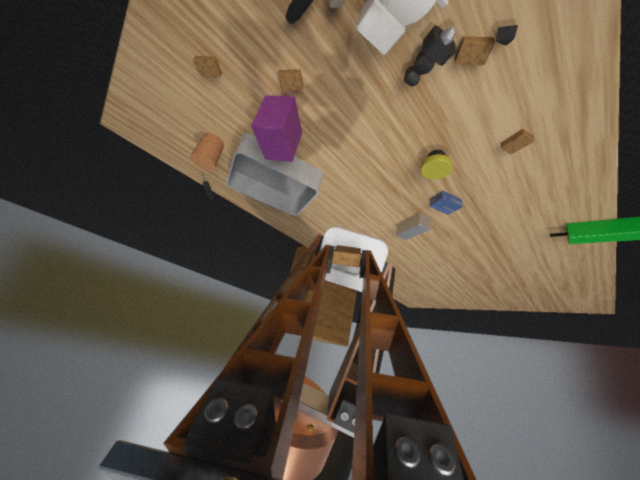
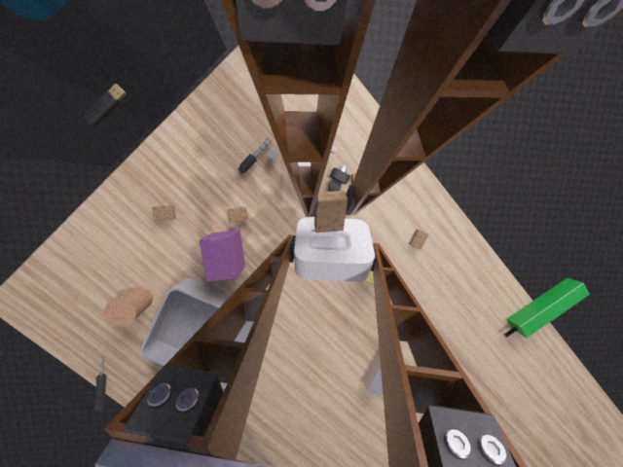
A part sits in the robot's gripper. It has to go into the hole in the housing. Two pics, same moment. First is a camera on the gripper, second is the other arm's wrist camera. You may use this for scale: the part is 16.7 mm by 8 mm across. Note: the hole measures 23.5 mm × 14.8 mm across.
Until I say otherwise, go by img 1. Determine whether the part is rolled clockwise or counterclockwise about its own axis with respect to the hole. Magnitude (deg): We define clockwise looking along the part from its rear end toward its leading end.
9.4° counterclockwise
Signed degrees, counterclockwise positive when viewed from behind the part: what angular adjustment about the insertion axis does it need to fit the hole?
-9.4
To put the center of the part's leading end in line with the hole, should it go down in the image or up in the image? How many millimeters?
6.8 mm down
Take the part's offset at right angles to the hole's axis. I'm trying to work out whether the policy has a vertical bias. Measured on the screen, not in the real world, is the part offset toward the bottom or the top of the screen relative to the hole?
Top
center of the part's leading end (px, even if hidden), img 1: (348, 252)
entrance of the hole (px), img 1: (345, 261)
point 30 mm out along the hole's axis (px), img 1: (343, 271)
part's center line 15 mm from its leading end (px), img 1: (347, 256)
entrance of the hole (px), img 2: (328, 239)
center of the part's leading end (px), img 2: (328, 227)
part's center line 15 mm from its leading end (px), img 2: (330, 207)
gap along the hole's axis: 2.8 mm
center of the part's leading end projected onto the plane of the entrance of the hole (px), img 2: (328, 231)
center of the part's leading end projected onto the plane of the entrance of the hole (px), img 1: (348, 251)
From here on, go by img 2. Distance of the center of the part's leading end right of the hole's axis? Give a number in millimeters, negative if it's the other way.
-0.8
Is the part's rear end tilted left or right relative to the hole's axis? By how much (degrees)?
0.4° left
